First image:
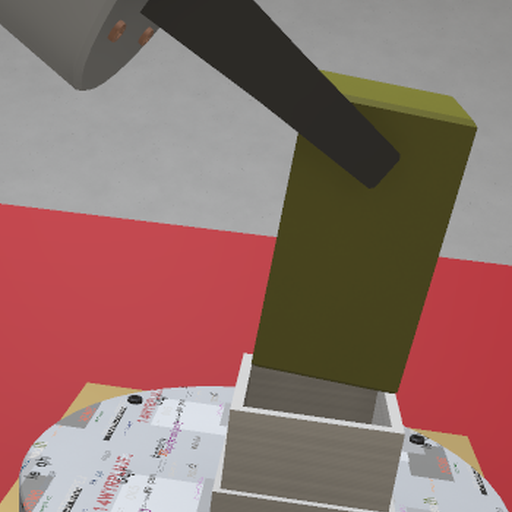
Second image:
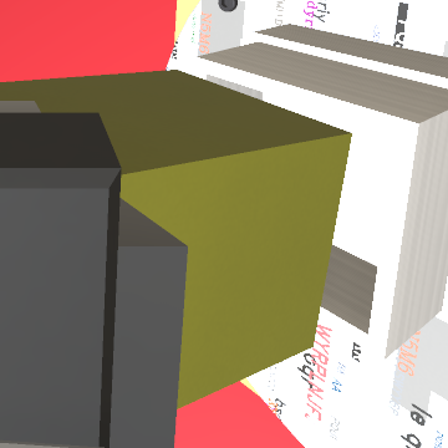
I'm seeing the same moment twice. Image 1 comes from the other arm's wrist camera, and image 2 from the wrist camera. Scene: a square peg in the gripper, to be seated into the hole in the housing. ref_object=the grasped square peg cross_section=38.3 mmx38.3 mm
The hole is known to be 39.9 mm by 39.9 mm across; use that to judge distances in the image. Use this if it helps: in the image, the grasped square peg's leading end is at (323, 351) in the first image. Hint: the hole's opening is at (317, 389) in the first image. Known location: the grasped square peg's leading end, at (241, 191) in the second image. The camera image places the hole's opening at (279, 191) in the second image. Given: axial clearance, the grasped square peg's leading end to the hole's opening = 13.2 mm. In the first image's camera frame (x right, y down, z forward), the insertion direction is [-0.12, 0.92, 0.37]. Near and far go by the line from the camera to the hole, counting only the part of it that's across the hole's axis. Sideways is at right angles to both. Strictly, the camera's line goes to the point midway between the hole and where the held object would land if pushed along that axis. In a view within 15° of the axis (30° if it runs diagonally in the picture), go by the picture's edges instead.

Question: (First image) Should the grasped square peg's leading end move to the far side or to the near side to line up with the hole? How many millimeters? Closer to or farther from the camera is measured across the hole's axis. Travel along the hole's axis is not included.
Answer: Far side, 4.1 mm

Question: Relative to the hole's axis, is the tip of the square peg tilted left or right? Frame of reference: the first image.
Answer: Left

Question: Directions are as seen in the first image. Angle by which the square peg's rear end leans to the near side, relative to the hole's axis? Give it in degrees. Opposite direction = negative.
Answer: +5.9

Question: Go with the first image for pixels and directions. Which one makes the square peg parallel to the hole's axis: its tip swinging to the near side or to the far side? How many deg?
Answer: Near side, 5.9°

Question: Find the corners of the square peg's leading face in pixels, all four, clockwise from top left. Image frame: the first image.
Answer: (265, 314), (383, 338), (391, 393), (255, 366)

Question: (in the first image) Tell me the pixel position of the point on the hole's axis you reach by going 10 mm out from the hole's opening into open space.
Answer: (322, 357)

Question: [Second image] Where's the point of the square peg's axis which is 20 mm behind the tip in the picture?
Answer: (166, 208)

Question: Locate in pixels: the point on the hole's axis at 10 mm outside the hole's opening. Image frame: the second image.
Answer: (249, 205)

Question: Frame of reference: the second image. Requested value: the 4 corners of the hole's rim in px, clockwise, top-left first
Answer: (206, 73), (396, 134), (368, 334), (194, 232)

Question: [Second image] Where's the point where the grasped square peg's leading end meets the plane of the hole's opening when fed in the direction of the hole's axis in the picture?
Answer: (281, 173)

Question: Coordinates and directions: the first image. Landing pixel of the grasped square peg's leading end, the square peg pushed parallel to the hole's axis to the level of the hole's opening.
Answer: (316, 395)
